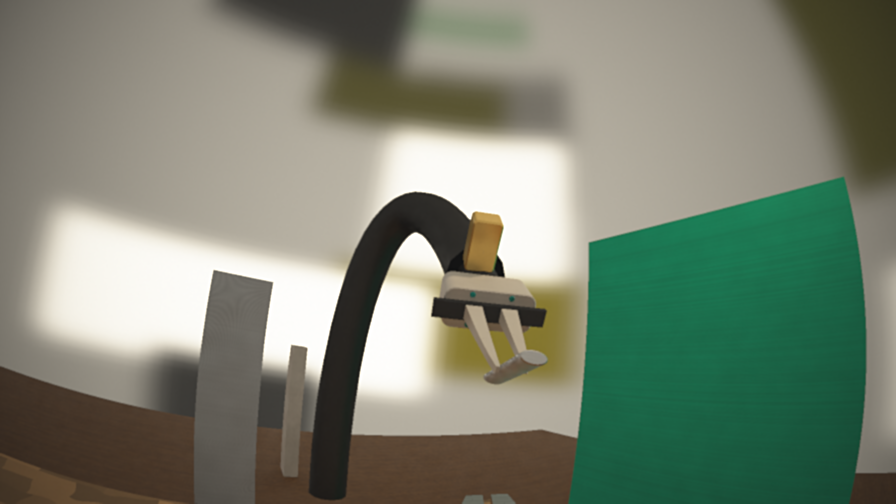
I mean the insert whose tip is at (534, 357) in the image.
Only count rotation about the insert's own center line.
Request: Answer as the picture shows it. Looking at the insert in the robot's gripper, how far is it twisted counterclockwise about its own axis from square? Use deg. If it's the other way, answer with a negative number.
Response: -7
